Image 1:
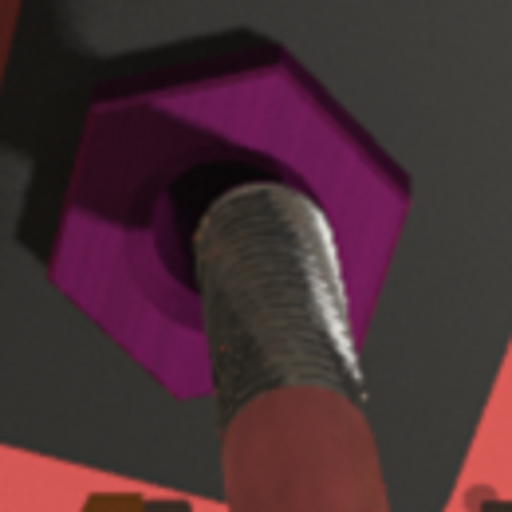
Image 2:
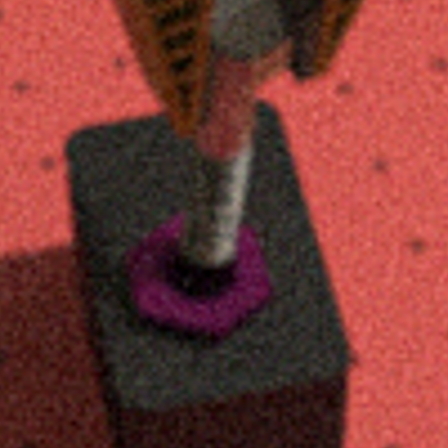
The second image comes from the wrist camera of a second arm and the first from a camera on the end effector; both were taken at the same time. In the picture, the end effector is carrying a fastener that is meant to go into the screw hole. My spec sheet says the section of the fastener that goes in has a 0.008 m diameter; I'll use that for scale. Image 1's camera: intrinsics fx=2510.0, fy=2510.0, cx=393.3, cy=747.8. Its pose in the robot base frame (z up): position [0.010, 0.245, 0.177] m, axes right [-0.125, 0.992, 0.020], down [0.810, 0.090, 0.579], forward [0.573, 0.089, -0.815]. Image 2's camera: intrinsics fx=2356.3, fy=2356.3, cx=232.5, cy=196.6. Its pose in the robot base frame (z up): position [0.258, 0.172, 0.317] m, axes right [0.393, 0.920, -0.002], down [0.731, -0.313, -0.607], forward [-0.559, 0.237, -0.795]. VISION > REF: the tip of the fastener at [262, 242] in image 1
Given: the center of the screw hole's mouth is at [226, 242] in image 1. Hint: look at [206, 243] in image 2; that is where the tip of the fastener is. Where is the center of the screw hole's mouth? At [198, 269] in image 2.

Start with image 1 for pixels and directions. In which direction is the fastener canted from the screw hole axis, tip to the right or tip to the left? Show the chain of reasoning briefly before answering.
Tip at [262, 242]
20 mm back along its center line: [291, 412]
If it were straight, that would be at [254, 402]
The difference has a component of 37.7 px to the right
At about 19.27 px/mm, that's 37.7 / 19.27 = 2.0 mm
Its back end leans asin(2.0 / 20) = 6° that way, so its tip points to the left
So: left
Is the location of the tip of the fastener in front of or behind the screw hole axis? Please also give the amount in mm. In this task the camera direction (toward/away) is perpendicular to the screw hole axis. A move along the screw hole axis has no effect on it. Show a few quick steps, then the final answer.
Image 1: tip at [262, 242], screw hole at [226, 242]
Image 2: tip at [206, 243], screw hole at [198, 269]
Let g be the gap along the axis, d the offset away from image 1's camera, and s the offset to the right in image 1
s ≈ 2.1 mm
In image 1 it looks -0.2 mm out along the axis: 0.41 g + 0.91 d - 0.02 s = -0.2
In image 2 it looks 3.6 mm out along the axis: 0.58 g - 0.75 d + 0.32 s = 3.6
Solving: g = 3.0 mm, d = -1.5 mm
So: 1.5 mm in front
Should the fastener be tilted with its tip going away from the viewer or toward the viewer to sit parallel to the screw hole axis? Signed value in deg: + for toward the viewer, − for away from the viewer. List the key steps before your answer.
If it were straight, the fastener would be seen about 24° from end-on
It's seen about 26° from end-on
Its back end leans 26 - 24 = 2° away from the viewer, so its tip points toward the viewer
So: -2
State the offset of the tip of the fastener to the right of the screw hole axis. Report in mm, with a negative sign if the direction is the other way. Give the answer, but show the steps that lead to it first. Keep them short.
Tip at [262, 242], screw hole at [226, 242]
Gap along the axis ≈ 3.1 mm
Pushed straight in, it lands at [263, 221]
Its miss has a component of 35.4 px to the right
Scale that way ≈ 16.85 px/mm
Offset = 35.4 / 16.85 = 2.1 mm
So: 2.1
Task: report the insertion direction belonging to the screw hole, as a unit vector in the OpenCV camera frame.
[-0.02, -0.58, 0.81]
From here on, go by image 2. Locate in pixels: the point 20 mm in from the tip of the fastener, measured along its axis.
[219, 156]
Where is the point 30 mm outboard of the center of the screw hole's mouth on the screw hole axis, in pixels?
[195, 139]
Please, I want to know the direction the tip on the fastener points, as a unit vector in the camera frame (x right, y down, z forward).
[-0.10, 0.62, 0.78]
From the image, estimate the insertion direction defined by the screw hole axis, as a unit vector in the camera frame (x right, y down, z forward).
[0.00, 0.61, 0.79]
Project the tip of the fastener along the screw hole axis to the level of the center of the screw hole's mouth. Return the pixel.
[207, 256]
